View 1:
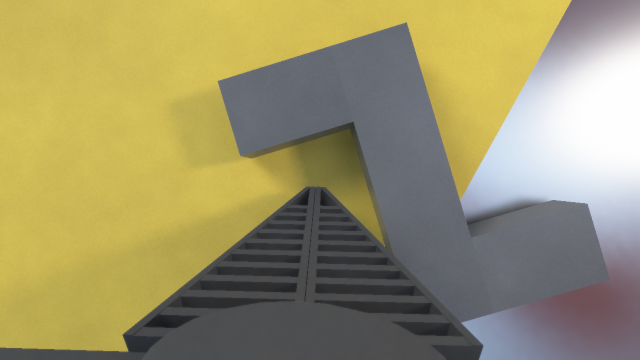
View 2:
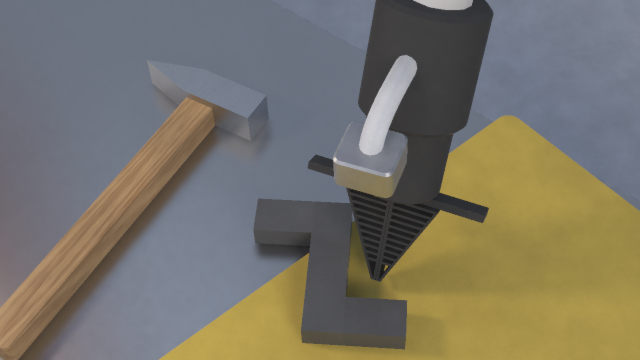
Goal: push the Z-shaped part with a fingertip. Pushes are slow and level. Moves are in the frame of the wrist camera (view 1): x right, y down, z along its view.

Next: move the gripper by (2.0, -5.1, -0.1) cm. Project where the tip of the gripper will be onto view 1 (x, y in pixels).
(368, 69)

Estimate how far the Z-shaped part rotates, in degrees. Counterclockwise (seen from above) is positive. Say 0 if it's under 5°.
-22
